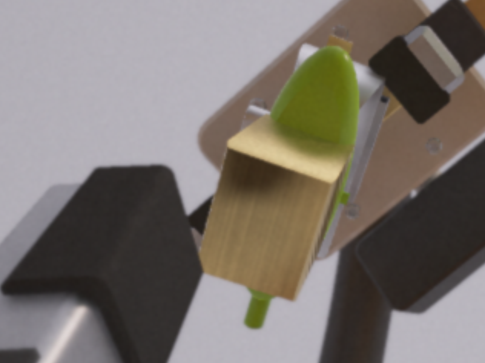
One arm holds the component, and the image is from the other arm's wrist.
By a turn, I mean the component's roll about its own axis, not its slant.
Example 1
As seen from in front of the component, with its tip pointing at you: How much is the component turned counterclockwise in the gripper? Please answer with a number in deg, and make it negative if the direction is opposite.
30

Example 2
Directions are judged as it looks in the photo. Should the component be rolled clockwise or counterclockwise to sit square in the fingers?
clockwise

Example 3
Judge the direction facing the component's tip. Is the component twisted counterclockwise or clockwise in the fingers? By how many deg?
30° counterclockwise

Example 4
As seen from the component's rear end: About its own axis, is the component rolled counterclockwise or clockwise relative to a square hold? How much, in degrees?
30° clockwise
